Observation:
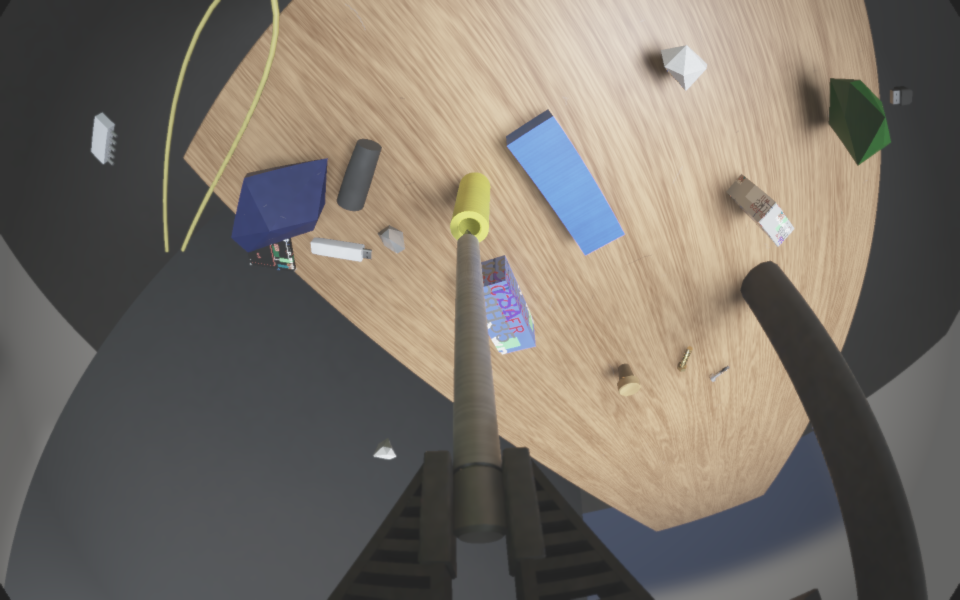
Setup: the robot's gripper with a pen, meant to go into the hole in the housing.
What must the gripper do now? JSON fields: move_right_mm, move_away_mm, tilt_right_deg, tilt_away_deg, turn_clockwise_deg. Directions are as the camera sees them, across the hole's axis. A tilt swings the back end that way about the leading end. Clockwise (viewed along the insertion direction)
{"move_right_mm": 0.8, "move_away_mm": 0.2, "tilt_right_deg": -4, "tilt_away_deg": 9, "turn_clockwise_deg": 0}

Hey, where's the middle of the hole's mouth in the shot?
[469, 228]

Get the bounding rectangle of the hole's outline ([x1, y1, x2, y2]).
[458, 218, 480, 237]

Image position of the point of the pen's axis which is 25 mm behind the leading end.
[468, 252]

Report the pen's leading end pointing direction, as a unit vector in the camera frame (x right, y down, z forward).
[-0.05, -0.55, 0.83]

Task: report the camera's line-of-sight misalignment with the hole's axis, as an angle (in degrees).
31

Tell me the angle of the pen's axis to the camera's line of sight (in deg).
22

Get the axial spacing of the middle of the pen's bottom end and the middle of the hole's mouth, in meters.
0.0026

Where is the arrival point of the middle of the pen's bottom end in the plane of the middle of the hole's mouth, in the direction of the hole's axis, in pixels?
[467, 227]
